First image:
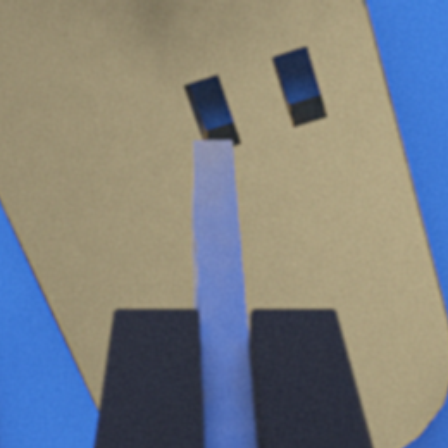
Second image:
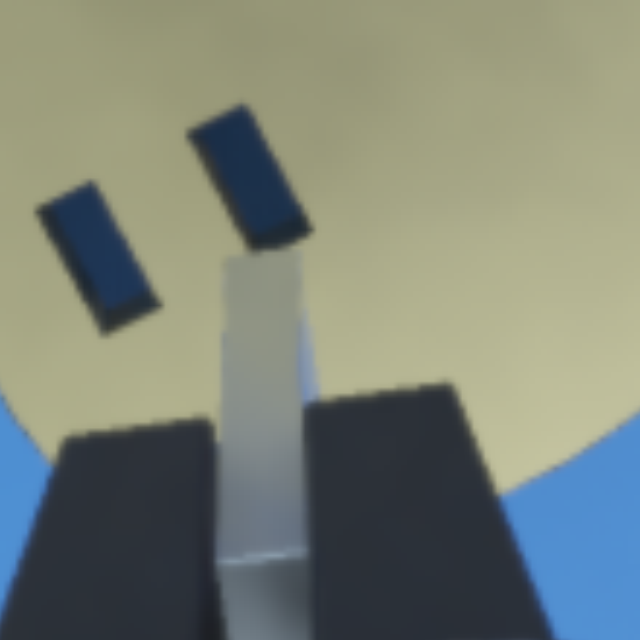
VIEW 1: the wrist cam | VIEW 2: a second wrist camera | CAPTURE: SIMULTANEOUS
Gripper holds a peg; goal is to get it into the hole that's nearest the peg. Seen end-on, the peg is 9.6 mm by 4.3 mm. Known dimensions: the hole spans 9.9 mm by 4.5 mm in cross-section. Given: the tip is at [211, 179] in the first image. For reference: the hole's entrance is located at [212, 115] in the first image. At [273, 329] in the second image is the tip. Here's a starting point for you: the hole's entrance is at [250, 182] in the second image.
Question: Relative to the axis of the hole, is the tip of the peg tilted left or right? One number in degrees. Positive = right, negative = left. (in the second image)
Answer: 0
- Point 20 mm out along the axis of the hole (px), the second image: [248, 264]
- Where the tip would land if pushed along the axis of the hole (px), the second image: [272, 229]
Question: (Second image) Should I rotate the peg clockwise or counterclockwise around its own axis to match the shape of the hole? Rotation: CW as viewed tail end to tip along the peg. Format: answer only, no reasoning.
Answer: Counterclockwise
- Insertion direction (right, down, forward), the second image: [0.01, -0.23, 0.97]
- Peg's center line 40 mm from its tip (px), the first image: [224, 406]
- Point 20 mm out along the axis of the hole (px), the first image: [218, 193]
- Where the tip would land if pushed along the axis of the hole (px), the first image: [205, 89]
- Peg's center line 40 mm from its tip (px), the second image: [276, 559]
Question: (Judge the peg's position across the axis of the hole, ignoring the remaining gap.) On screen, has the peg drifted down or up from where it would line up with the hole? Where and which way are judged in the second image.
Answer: Down
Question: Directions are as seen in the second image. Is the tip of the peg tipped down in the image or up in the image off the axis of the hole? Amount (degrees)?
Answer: Down, 1 degree
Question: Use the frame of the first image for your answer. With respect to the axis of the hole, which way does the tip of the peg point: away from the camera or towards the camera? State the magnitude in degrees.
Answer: Towards, 1 degree
